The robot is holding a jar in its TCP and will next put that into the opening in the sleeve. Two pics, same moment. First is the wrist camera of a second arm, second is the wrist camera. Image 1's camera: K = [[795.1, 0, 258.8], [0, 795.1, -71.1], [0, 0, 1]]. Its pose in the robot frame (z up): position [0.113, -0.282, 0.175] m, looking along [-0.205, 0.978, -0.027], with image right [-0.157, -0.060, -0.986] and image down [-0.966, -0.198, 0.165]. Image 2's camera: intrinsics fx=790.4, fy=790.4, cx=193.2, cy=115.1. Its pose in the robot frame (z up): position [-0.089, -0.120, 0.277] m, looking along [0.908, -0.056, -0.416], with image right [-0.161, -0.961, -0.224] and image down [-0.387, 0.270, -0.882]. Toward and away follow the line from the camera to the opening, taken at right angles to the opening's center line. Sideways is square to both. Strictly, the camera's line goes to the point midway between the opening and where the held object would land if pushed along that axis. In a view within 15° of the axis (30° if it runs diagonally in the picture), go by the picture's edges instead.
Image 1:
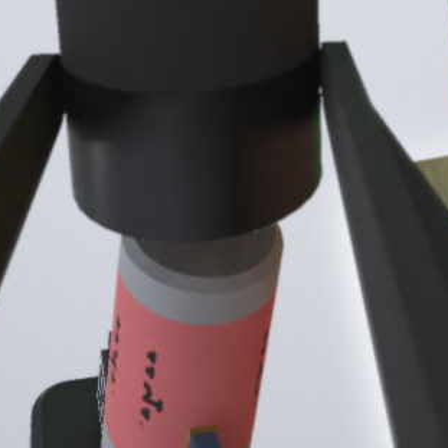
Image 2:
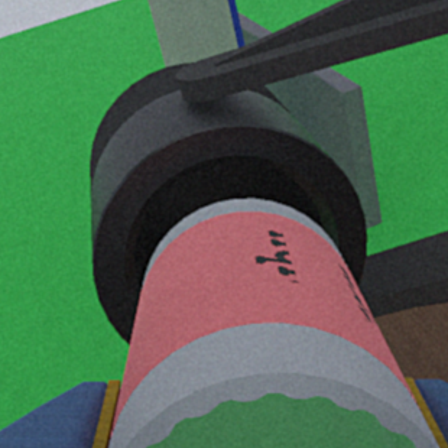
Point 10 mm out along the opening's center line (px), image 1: [201, 215]
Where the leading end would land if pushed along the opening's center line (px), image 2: [232, 261]
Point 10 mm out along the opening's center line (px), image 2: [243, 284]

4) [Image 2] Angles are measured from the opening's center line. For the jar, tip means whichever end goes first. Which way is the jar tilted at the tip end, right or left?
Right
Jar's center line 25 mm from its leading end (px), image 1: [192, 319]
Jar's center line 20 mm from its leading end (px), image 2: [252, 347]
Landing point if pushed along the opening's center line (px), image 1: [201, 171]
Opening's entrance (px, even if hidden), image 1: [198, 171]
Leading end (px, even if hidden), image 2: [245, 295]

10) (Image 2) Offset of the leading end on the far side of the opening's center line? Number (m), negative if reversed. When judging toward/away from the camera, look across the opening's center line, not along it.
+0.0005

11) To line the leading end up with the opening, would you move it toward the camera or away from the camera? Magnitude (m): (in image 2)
0.0005 m toward
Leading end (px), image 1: [204, 225]

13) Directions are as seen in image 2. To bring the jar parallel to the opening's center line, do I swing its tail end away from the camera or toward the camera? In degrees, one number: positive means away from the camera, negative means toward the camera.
+10

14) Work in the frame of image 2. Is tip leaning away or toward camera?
away
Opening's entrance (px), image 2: [233, 258]
